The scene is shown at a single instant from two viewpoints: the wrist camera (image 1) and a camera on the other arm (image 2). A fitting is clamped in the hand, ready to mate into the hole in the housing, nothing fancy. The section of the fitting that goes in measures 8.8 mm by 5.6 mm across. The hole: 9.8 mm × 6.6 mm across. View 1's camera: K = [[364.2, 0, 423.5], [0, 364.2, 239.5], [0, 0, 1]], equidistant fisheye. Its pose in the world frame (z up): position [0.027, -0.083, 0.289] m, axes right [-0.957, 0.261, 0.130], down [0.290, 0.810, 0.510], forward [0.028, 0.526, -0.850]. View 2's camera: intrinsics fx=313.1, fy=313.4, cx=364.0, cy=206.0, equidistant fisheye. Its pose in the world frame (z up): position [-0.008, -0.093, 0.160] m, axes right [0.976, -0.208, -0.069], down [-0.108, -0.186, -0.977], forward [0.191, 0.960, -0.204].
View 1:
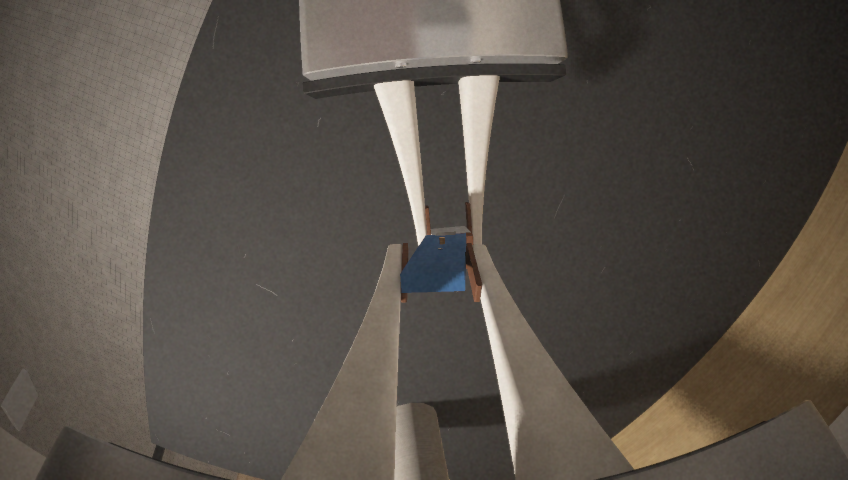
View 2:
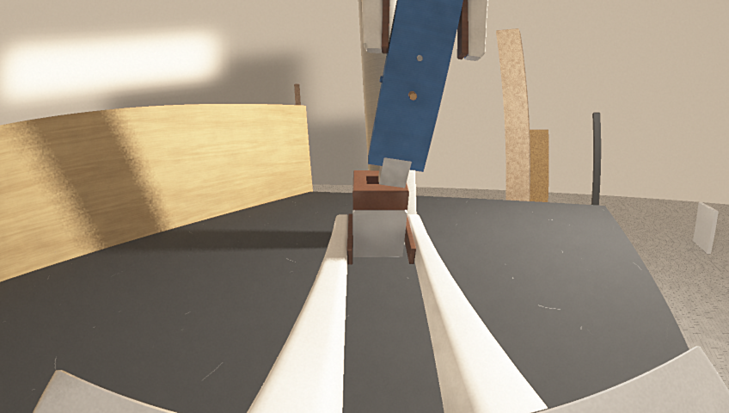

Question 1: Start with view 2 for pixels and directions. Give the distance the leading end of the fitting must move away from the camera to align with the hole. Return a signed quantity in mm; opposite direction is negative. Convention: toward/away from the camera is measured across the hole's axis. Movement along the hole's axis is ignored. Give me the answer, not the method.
8.2

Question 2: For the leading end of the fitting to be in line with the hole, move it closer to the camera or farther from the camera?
Farther

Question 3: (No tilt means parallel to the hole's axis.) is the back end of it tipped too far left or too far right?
right

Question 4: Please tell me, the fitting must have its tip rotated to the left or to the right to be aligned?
To the right.

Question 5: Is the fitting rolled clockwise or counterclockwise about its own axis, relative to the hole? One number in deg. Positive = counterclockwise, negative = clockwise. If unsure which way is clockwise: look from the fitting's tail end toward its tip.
-1.1

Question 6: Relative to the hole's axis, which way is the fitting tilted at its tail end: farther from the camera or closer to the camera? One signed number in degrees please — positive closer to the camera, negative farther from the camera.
0.9

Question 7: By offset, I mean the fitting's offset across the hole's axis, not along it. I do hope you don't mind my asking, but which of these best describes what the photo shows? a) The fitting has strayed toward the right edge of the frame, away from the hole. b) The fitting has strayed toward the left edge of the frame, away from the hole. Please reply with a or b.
a

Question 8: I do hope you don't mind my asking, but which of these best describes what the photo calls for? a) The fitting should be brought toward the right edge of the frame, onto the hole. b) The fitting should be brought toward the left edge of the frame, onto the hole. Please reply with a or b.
b
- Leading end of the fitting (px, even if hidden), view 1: x=446, y=237
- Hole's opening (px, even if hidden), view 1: x=454, y=253
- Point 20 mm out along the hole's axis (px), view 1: x=459, y=263
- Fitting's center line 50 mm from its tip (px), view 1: x=439, y=262
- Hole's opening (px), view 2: x=379, y=179
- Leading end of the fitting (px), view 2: x=391, y=182
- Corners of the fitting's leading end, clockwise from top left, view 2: x=378, y=176, x=402, y=180, x=404, y=187, x=379, y=184
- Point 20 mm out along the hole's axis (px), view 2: x=381, y=127
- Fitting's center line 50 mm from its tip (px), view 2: x=423, y=30
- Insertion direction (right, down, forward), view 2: [-0.01, 0.84, 0.54]
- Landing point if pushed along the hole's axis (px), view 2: x=390, y=191
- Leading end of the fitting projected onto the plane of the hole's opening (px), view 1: x=446, y=236

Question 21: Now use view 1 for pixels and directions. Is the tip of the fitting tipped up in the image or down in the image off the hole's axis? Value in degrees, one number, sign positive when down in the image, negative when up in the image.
1.0

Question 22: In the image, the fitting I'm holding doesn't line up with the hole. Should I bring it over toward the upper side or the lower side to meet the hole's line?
lower

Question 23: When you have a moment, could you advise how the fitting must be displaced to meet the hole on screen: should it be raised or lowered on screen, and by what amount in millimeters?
Lowered, 8.3 mm
